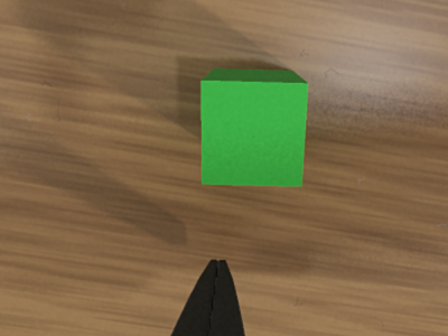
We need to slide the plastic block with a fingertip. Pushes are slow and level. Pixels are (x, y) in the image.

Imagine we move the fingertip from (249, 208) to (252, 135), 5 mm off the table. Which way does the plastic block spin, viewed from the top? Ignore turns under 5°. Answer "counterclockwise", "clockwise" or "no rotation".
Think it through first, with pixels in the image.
In the image, it goes mostly up.
The center of mass is at (252, 120). Projected to the push's height, it's at (252, 111).
The push's line passes through the center of mass.
Pushing up, through the center of mass, slides it with almost no turn.
Answer: no rotation
